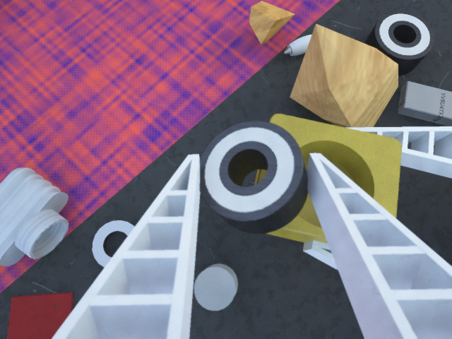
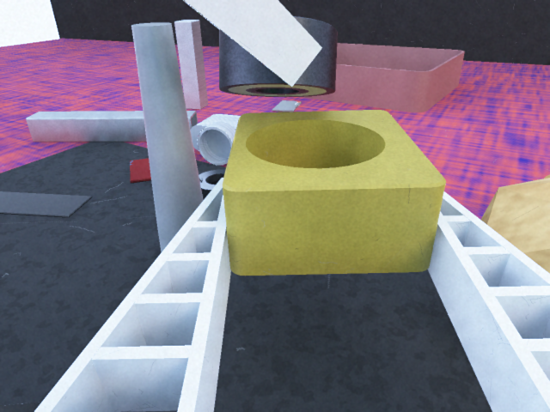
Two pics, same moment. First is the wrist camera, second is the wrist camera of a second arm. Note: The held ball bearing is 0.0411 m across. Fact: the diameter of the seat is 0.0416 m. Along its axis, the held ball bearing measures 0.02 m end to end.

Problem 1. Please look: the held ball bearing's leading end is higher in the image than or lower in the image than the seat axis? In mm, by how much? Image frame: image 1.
Lower, 4 mm
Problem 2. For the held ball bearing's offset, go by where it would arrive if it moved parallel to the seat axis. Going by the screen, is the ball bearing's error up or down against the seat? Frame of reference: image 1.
The error is down on the screen.
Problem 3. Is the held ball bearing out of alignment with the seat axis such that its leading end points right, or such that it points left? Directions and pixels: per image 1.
Right
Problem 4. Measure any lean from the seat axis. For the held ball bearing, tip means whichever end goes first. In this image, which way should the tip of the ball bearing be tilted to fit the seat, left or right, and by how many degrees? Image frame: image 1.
Left, 19 degrees
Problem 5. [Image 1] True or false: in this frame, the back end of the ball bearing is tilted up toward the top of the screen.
True
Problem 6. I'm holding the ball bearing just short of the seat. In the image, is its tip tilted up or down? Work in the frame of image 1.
Down
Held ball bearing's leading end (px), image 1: (259, 186)
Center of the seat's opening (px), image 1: (328, 183)
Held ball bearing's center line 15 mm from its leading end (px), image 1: (250, 172)
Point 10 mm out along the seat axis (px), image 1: (335, 176)
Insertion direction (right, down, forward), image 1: [-0.01, 0.30, 0.95]
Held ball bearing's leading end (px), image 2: (277, 91)
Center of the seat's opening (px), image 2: (314, 140)
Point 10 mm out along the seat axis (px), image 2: (315, 107)
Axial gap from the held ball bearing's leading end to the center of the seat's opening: 8 mm
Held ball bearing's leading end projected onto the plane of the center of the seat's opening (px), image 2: (277, 112)
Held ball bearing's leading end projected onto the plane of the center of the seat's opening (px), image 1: (257, 190)
